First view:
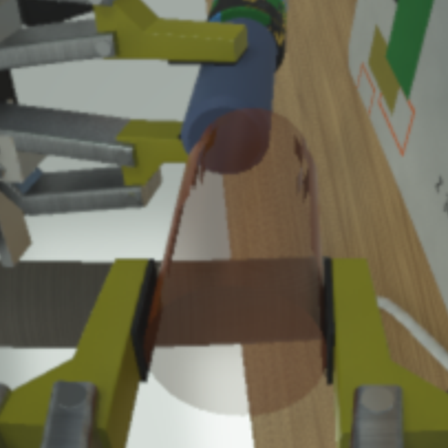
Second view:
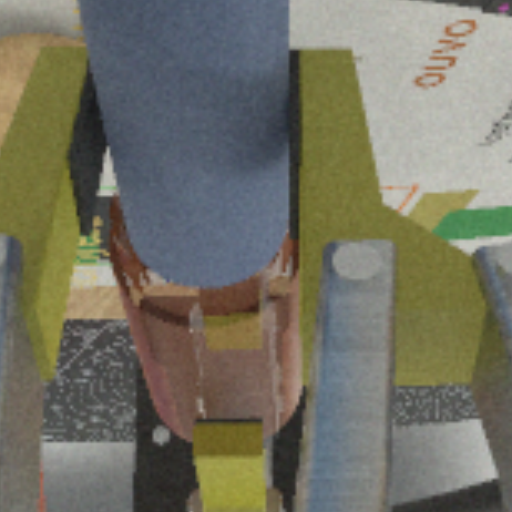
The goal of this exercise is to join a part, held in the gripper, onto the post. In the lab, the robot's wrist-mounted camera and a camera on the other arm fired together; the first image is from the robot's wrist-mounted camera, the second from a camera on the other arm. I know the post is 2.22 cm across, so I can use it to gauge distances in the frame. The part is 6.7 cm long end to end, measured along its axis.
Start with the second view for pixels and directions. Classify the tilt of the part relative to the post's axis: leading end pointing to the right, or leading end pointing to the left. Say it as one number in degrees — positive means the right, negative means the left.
-1
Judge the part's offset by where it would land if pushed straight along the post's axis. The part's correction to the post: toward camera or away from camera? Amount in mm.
Toward camera, 7.3 mm.
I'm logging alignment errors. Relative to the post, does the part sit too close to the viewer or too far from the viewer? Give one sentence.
It sits too far from the viewer.
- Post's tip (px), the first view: (224, 140)
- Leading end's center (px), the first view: (252, 158)
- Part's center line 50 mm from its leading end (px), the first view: (240, 292)
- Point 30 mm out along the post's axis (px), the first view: (212, 208)
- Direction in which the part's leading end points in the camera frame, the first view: [-0.01, -0.59, 0.81]
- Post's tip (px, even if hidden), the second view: (208, 224)
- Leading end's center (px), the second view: (200, 204)
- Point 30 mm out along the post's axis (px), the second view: (218, 319)
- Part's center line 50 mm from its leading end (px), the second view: (220, 344)
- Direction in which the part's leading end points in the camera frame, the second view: [-0.02, -0.67, -0.74]
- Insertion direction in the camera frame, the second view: [-0.01, -0.67, -0.74]
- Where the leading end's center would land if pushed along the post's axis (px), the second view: (197, 181)
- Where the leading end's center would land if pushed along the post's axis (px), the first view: (254, 145)
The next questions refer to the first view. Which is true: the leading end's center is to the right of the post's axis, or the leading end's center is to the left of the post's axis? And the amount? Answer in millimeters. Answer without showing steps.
Right, 7.4 mm
